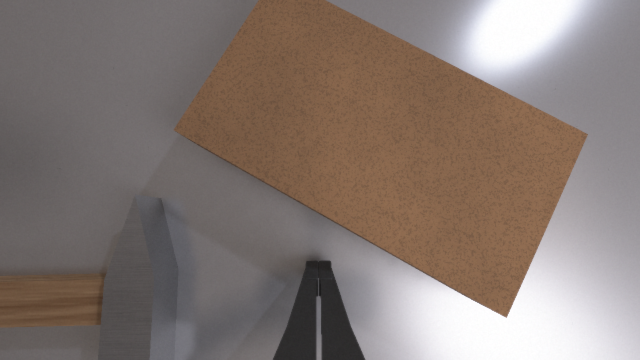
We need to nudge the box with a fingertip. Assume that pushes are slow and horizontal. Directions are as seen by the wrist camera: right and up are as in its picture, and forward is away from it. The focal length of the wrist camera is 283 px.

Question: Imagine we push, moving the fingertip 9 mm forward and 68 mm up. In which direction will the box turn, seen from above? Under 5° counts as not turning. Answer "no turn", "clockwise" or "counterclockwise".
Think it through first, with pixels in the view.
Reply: The push goes from (318, 269) to (318, 165).
In the view, it goes mostly up.
The center of mass is at (374, 141). Projected to the push's height, it's at (370, 147).
The push's line passes left of the center of mass.
Pushing up, left of the center of mass, turns it clockwise.
Answer: clockwise
